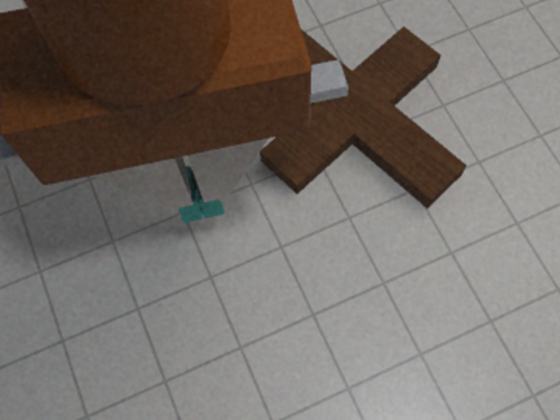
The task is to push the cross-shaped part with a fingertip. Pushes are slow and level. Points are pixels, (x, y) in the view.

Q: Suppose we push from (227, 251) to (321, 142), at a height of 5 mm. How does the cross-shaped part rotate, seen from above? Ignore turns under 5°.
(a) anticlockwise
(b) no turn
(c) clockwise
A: b
